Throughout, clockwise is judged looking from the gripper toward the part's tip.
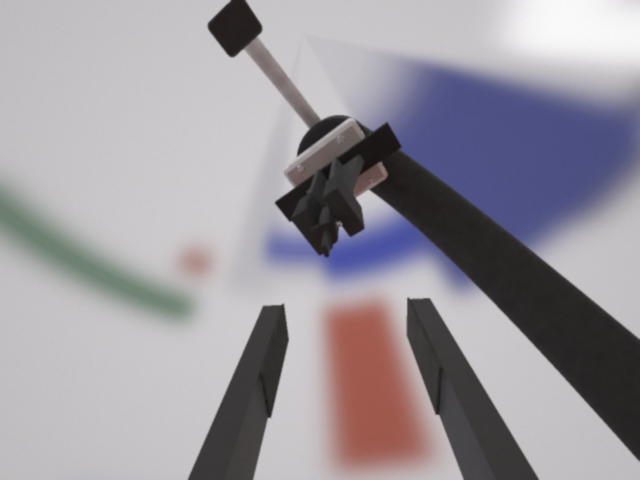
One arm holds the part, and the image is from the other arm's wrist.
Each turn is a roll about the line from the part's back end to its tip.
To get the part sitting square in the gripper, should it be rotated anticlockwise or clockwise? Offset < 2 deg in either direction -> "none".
Clockwise

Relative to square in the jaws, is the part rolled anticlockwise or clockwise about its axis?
Anticlockwise
